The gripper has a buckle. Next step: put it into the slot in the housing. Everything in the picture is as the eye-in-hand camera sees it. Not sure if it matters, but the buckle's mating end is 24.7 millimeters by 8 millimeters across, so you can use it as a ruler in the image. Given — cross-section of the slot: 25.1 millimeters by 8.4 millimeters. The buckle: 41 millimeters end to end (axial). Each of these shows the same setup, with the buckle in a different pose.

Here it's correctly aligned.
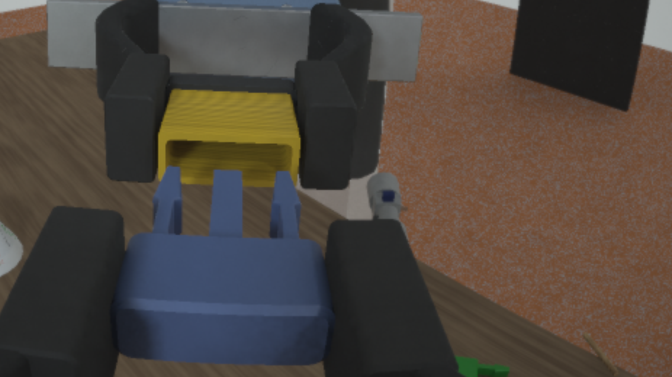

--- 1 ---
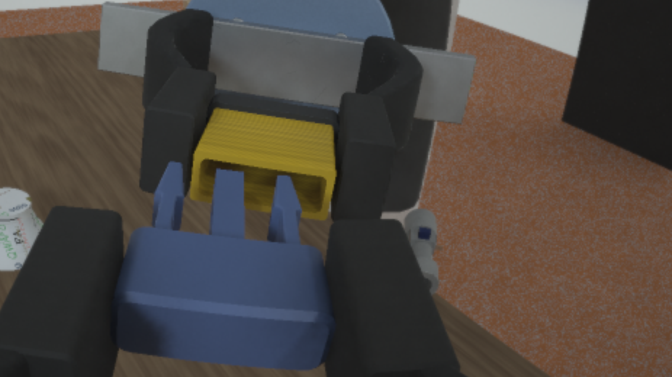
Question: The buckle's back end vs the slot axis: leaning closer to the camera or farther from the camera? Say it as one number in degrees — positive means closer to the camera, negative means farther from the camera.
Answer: 0

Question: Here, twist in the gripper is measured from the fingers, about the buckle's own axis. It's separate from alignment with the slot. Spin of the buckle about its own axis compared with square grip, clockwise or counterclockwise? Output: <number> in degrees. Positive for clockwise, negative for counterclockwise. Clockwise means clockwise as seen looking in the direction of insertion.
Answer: 5

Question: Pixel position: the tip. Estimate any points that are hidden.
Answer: [227, 188]

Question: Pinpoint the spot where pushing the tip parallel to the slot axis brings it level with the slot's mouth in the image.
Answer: [233, 166]

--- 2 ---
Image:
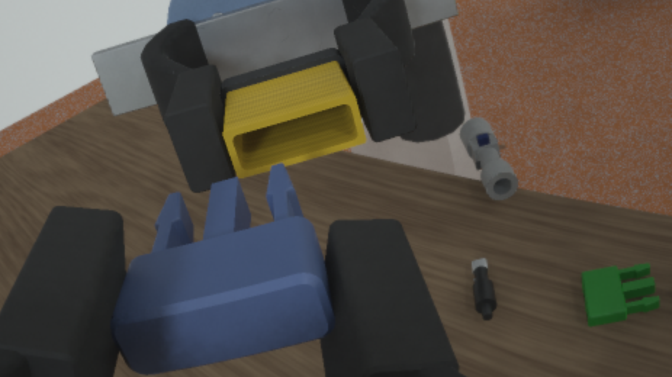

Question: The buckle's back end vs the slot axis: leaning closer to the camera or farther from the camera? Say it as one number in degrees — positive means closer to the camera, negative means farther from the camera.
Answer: 3

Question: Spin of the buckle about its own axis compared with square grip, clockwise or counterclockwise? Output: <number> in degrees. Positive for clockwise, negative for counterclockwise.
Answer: -20

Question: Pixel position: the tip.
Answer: [231, 197]

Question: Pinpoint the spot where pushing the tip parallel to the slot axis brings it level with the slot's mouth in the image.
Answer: [233, 160]

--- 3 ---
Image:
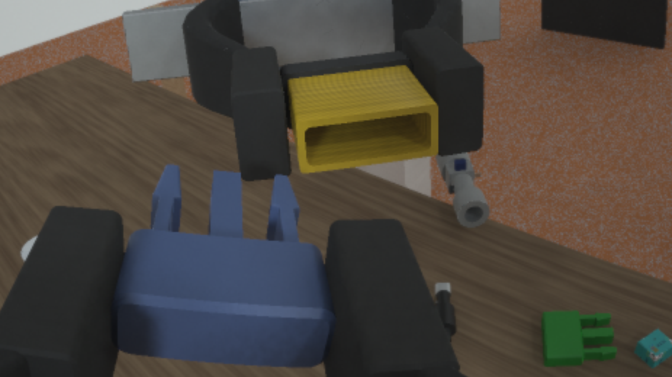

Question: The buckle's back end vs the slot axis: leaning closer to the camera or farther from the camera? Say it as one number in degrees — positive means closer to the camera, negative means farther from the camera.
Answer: 0

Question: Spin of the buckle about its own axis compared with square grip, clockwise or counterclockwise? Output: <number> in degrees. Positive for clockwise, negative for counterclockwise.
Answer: 4

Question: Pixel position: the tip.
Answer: [225, 189]

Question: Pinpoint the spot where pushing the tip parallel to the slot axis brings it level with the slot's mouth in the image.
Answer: [226, 168]

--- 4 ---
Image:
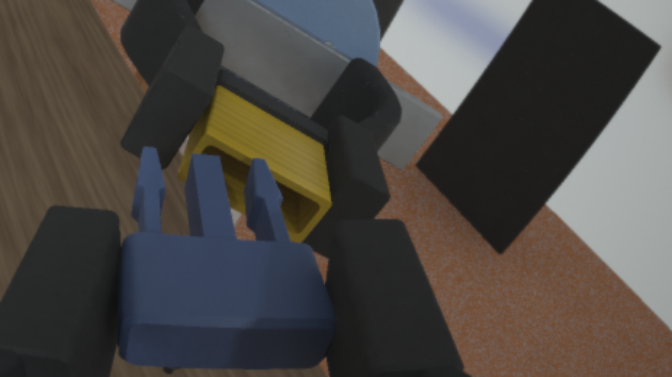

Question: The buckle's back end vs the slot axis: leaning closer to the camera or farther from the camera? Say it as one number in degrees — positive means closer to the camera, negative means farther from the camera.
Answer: -6

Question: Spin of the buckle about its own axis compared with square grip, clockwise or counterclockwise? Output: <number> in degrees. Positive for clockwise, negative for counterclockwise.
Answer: 10

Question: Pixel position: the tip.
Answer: [201, 171]

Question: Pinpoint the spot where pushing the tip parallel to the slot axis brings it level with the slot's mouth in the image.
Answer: [203, 162]

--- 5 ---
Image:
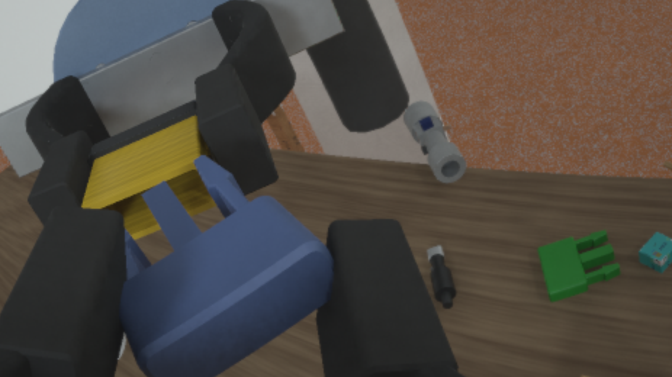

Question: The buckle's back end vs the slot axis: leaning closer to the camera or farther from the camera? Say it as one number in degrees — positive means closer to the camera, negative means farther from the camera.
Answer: 6

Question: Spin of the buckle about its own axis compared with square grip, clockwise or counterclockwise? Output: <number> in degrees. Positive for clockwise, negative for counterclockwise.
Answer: -30

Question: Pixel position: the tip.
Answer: [162, 202]

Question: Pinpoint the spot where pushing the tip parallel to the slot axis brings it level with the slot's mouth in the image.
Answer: [164, 172]

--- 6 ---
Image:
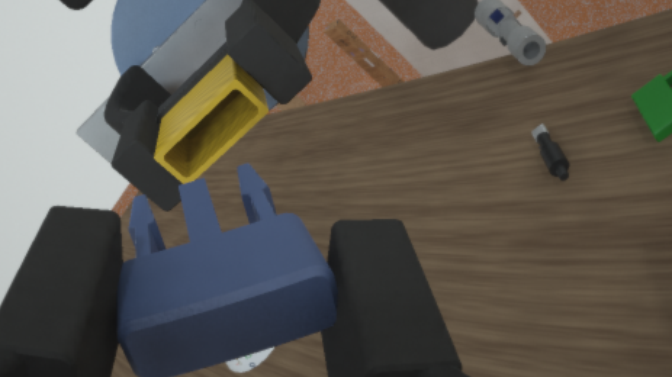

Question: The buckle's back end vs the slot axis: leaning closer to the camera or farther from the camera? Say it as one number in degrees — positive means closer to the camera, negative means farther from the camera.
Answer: 4

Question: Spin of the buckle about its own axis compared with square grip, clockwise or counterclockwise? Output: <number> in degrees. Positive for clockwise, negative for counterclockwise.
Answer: -17

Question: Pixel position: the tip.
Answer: [197, 199]

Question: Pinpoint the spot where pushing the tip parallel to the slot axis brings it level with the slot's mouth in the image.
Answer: [199, 128]

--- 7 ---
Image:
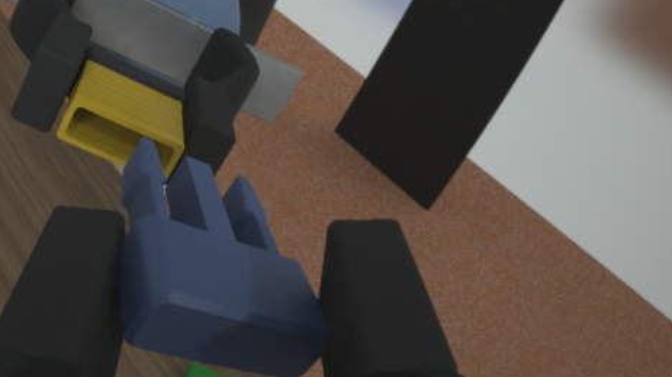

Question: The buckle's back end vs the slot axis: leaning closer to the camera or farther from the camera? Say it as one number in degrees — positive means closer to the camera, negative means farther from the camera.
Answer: -3

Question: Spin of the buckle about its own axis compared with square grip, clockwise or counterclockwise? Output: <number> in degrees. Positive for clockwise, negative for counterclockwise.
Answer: 29

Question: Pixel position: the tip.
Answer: [186, 175]

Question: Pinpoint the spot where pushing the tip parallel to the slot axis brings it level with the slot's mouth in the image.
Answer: [182, 104]
